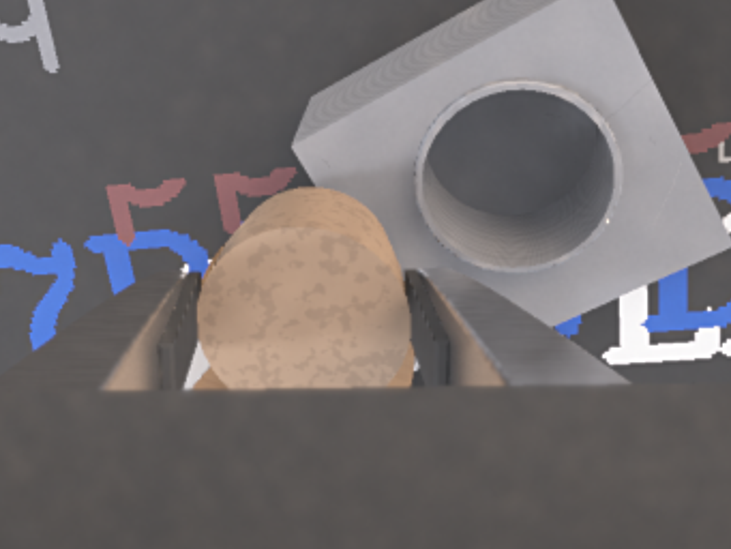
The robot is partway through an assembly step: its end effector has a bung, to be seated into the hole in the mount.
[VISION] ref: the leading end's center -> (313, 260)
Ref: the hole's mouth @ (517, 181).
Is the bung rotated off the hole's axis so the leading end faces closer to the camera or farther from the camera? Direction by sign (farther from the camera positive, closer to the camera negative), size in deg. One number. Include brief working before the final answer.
If it were straight, the bung would be seen about 25° from end-on
It's seen about 25° from end-on
Its back end leans 25 - 25 = 0°
Answer: 0

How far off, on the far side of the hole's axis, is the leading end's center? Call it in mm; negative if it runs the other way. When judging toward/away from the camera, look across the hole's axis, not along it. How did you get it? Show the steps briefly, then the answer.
Leading end at (313, 260), hole at (517, 181)
Gap along the axis ≈ 3.1 mm
Pushed straight in, it lands at (315, 252)
Its miss has a component of 85.0 px farther from the camera
Scale that way ≈ 5.55 px/mm
Offset = 85.0 / 5.55 = 15.3 mm
Answer: +15.3

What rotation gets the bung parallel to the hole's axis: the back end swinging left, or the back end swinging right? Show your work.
Leading end at (313, 260)
20 mm back along its center line: (304, 315)
If it were straight, that would be at (298, 314)
The difference has a component of 6.1 px right
At about 6.54 px/mm, that's 6.1 / 6.54 = 0.9 mm
Its back end leans asin(0.9 / 20) = 3° that way, so its leading end points left
Answer: left
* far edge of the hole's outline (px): (507, 267)
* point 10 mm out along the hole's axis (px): (520, 204)
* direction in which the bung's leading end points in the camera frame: [0.08, -0.41, 0.91]
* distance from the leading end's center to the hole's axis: 36.0 mm
